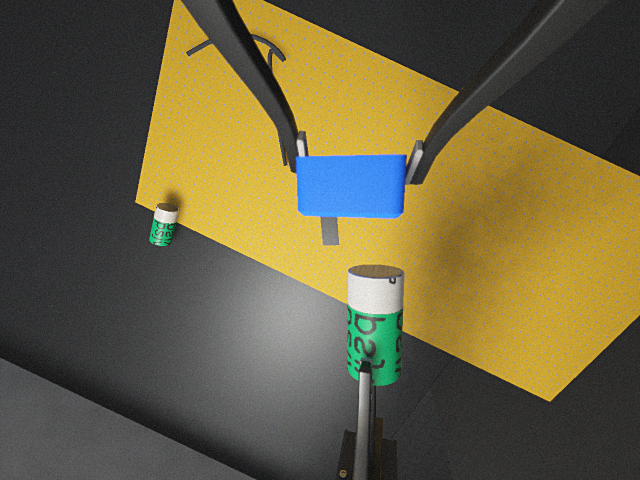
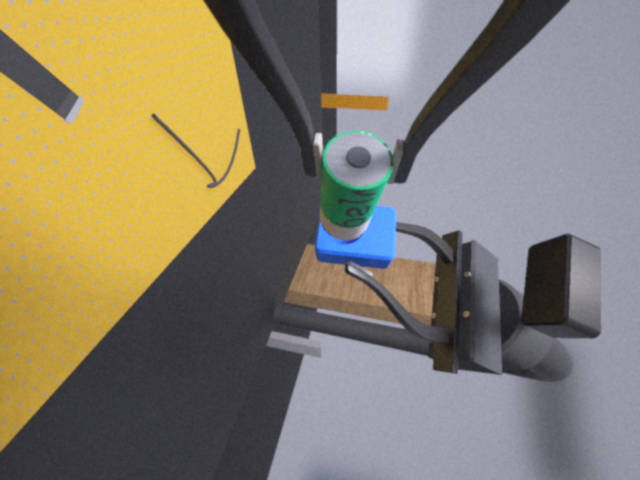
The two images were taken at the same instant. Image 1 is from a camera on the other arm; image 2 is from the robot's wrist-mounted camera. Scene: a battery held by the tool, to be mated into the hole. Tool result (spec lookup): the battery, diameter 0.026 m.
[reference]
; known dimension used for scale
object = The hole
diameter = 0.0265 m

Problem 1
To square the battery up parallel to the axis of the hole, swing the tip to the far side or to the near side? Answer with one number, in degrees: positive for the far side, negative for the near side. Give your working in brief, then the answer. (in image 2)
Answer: If it were straight, the battery would be seen about 28° from end-on
It's seen about 26° from end-on
Its back end leans 28 - 26 = 2° to the near side, so its tip points to the far side
Final answer: -2
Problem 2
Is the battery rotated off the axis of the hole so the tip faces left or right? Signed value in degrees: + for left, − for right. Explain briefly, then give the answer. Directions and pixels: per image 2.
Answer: Tip at (344, 218)
50 mm back along its center line: (358, 158)
If it were straight, that would be at (347, 154)
The difference has a component of 10.8 px right
At about 2.75 px/mm, that's 10.8 / 2.75 = 3.9 mm
Its back end leans asin(3.9 / 50) = 4° that way, so its tip points left
Final answer: 4
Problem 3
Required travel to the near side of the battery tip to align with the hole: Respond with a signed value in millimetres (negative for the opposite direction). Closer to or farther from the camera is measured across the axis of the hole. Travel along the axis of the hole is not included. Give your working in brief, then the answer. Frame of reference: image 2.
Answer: Image 2: tip at (344, 218), hole at (343, 225)
Image 1: tip at (375, 270), hole at (356, 206)
Let g be the gap along the axis, d the offset away from image 2's camera, and s the offset to the right in image 2
s ≈ 0.0 mm
In image 2 it looks 4.0 mm out along the axis: 0.44 g + 0.9 d = 4.0
In image 1 it looks 29.3 mm out along the axis: 0.99 g - 0.02 d + 0.11 s = 29.3
Solving: g = 29.4 mm, d = -9.9 mm
Final answer: -9.9
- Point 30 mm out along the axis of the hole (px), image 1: (354, 269)
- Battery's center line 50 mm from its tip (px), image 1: (373, 368)
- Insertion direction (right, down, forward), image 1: [-0.01, -0.97, -0.23]
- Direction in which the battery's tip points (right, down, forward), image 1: [-0.01, -0.99, -0.15]
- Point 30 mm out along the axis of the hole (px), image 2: (345, 201)
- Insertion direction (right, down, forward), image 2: [0.04, 0.39, 0.92]
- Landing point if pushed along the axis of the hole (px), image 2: (343, 239)
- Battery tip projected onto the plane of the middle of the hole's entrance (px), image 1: (378, 207)
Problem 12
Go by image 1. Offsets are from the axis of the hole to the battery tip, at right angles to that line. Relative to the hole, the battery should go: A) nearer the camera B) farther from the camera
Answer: B
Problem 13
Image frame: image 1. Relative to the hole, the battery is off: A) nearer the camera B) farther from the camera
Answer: A
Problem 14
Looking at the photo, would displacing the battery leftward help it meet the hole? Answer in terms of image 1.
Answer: Yes
